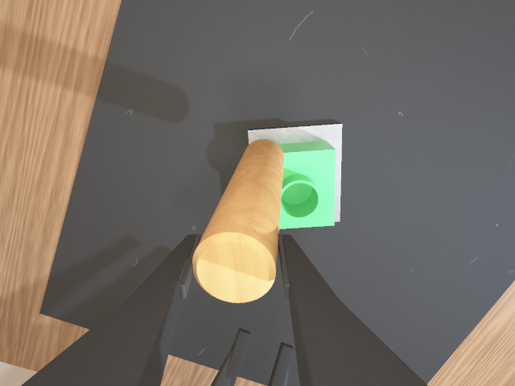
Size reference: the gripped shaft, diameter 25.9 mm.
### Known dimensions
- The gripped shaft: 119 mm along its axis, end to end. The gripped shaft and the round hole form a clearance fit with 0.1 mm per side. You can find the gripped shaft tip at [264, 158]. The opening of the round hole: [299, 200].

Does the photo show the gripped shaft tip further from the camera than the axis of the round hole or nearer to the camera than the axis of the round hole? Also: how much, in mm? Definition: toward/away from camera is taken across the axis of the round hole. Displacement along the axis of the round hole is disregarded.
38.6 mm nearer
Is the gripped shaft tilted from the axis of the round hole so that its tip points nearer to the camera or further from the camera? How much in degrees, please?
0 degrees
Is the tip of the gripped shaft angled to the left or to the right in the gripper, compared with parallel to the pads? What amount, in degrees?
6 degrees right
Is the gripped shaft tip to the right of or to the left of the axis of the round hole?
left
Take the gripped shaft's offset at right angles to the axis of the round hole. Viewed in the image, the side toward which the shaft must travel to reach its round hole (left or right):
Right
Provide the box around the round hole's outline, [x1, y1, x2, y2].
[281, 182, 318, 217]
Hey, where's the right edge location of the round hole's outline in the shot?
[317, 195]
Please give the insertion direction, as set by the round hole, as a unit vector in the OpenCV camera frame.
[0.00, -0.34, 0.94]
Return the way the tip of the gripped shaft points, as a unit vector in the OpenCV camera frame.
[0.11, -0.37, 0.92]
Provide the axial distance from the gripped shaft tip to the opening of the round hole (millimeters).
8.0
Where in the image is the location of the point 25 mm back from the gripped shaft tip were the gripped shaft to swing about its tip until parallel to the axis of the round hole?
[265, 169]
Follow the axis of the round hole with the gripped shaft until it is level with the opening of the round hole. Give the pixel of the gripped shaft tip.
[263, 155]
